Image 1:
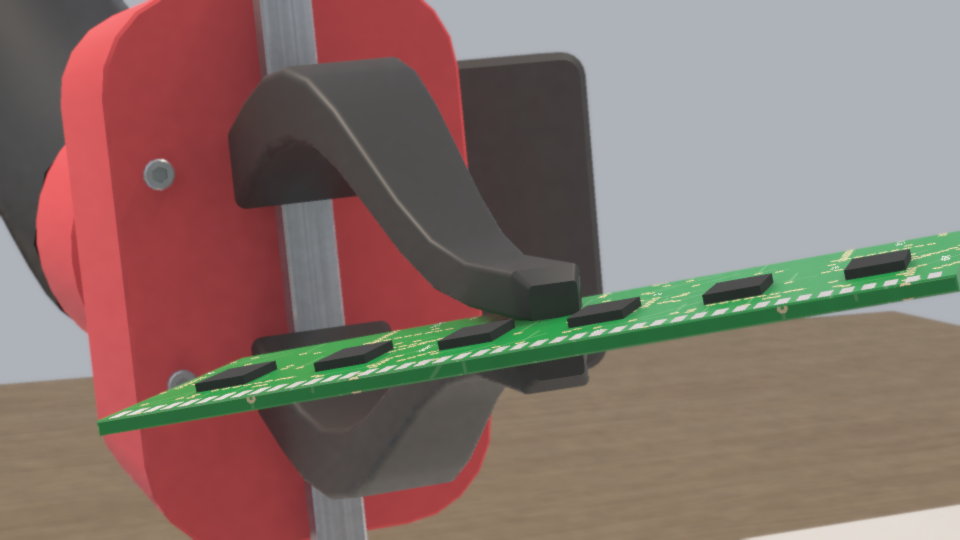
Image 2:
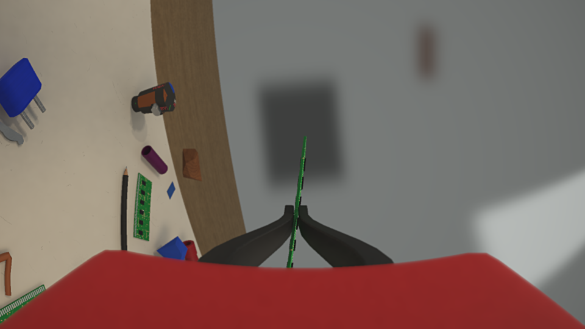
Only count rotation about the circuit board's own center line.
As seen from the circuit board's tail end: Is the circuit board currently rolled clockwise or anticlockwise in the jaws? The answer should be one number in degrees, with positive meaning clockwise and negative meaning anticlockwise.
+7
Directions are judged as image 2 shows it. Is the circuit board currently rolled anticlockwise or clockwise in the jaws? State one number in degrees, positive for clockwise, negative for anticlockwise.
+7
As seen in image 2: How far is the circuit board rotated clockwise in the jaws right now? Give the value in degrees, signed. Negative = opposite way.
+7
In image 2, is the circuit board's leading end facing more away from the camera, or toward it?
Away
